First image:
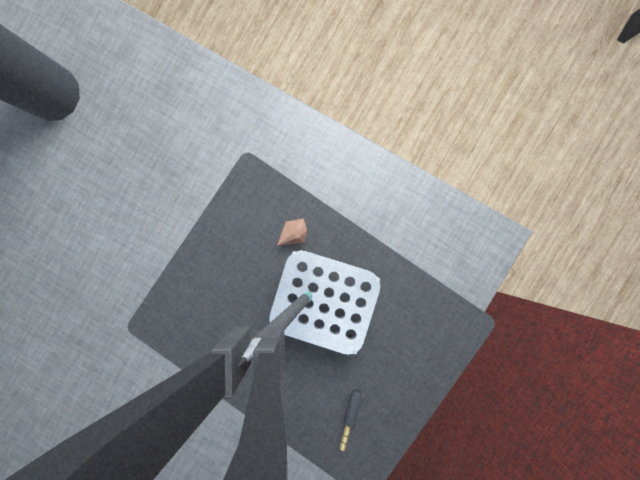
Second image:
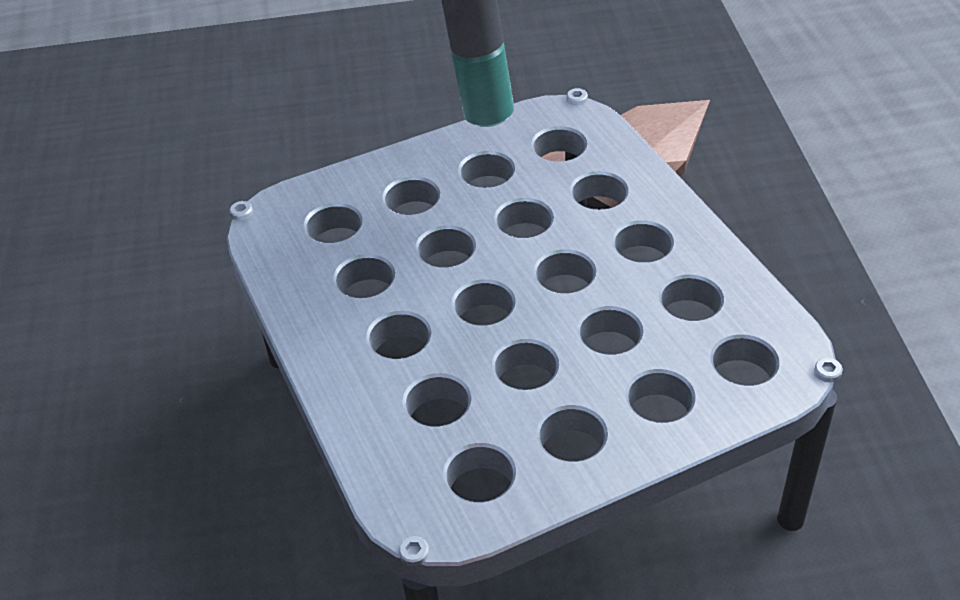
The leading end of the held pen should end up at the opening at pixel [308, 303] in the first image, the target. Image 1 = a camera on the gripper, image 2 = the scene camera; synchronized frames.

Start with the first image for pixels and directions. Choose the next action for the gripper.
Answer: Tilt the held pen's tail end 8° right, pivoting on its leading end. Move the held pen 0.7 mm left and 12.0 mm toward the bottom of the picture. Then guide it straight in.

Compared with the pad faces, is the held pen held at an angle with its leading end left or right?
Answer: right
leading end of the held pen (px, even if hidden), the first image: (307, 296)
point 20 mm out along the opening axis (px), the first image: (307, 308)
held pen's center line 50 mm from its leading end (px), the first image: (294, 309)
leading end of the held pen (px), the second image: (489, 116)
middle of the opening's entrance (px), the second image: (445, 246)
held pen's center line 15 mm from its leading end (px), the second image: (476, 39)
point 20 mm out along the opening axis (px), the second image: (437, 161)
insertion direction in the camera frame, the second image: [0.05, 0.69, 0.72]
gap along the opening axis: 23.4 mm
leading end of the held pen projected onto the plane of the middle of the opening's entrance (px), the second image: (495, 216)
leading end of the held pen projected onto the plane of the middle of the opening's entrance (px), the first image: (308, 291)
